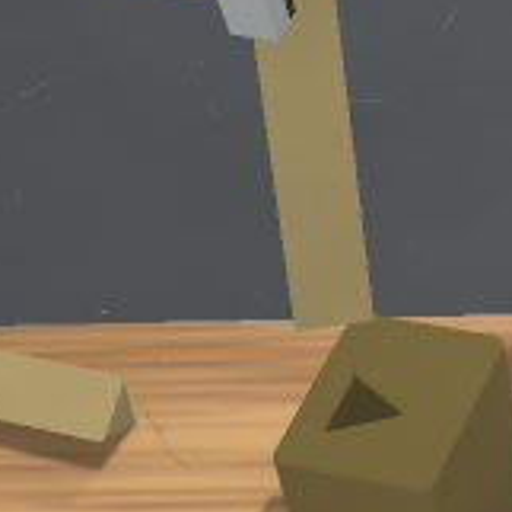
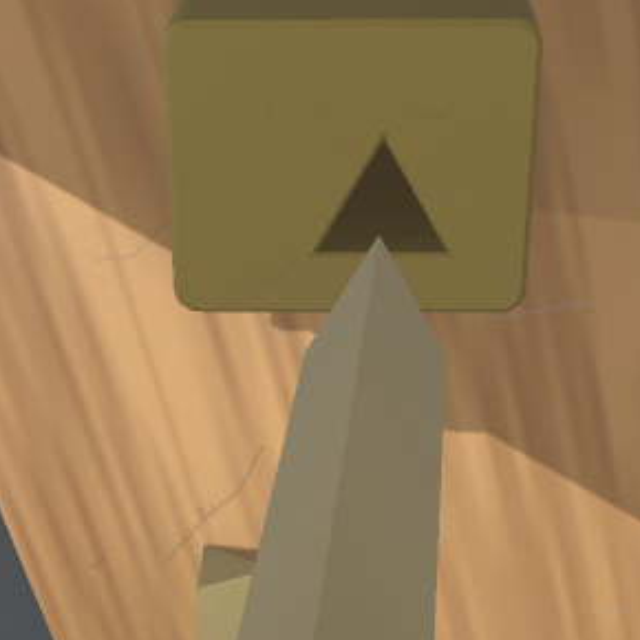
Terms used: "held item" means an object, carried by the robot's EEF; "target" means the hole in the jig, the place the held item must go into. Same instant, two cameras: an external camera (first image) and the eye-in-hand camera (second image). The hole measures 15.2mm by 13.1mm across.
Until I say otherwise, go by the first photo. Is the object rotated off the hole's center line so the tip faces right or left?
left
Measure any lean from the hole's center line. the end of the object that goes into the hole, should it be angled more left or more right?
right
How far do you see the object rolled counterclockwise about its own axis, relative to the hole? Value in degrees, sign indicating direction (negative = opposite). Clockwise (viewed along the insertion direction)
-0.6
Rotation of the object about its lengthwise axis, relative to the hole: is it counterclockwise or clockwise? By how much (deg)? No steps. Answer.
0.6 degrees clockwise
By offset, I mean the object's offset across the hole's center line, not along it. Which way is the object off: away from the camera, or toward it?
away
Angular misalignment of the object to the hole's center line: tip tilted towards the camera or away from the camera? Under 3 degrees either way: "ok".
ok
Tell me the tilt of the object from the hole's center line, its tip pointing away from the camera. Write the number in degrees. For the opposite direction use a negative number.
-1.4
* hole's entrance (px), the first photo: (359, 406)
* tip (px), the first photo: (332, 312)
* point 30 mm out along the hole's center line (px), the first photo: (334, 295)
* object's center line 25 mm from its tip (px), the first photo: (319, 211)
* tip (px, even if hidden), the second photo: (376, 314)
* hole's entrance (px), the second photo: (382, 216)
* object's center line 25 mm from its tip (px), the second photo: (362, 411)
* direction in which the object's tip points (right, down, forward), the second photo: [0.09, -0.51, 0.85]
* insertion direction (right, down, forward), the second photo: [0.04, -0.55, 0.83]
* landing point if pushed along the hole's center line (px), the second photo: (375, 231)
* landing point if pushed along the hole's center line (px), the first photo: (353, 401)
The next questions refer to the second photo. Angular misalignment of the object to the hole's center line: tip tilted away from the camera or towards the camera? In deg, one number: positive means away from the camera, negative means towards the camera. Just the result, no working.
+2.8
